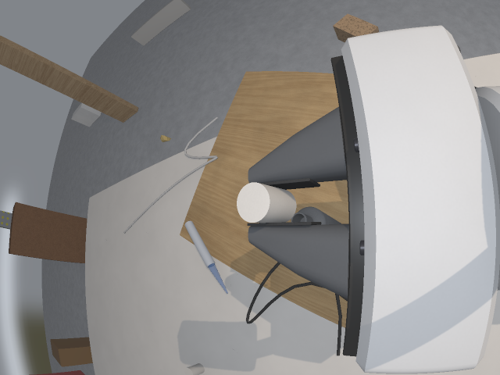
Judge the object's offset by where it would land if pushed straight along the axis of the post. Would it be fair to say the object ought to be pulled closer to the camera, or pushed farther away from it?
pushed
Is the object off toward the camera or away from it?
toward
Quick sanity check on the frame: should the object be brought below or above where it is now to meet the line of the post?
Below
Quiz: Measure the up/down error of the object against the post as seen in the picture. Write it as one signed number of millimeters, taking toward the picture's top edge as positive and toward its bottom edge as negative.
+4 mm
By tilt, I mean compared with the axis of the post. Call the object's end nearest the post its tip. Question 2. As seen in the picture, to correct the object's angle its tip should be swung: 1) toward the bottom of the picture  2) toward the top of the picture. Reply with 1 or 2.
1
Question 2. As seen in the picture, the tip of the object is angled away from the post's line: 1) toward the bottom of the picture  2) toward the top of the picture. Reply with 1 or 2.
2
